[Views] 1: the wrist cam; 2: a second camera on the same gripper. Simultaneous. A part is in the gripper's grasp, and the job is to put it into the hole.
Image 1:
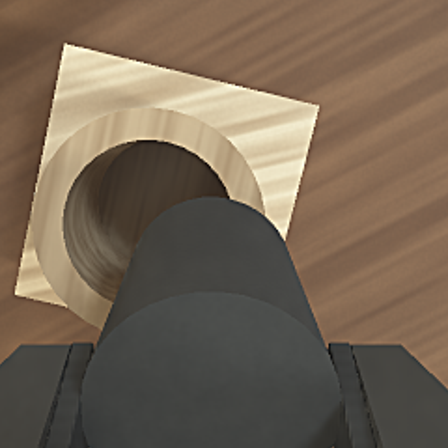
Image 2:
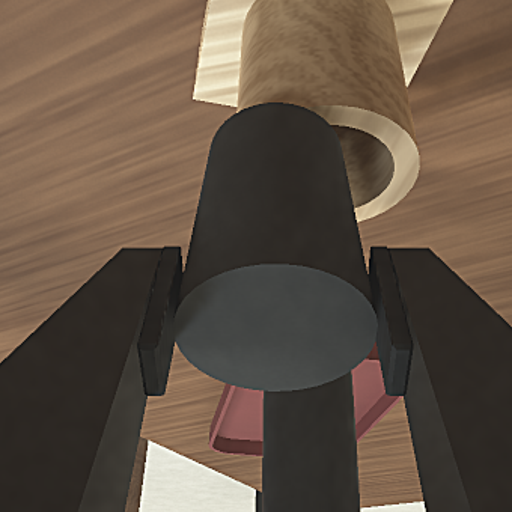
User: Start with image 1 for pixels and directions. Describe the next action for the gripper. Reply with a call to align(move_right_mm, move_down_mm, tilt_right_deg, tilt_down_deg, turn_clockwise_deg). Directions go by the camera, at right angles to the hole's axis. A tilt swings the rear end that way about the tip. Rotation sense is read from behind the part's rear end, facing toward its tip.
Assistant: align(-9.4, -6.7, 0, -11, 0)
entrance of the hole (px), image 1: x=148, y=226
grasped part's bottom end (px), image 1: x=211, y=273
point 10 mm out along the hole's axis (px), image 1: x=143, y=235
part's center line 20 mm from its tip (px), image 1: x=211, y=333
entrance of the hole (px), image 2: x=325, y=173
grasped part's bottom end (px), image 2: x=275, y=159
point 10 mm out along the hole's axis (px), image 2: x=328, y=215
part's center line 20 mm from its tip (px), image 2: x=275, y=237
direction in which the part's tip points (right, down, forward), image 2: [0.00, -0.63, 0.78]
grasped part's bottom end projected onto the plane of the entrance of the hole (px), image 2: x=276, y=148
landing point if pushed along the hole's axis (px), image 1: x=211, y=270
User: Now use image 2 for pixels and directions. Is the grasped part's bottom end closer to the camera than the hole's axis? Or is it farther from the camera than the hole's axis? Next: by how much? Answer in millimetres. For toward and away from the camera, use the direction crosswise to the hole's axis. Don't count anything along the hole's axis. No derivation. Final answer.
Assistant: 7.2 mm closer
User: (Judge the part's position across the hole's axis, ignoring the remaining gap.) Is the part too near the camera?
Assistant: Yes
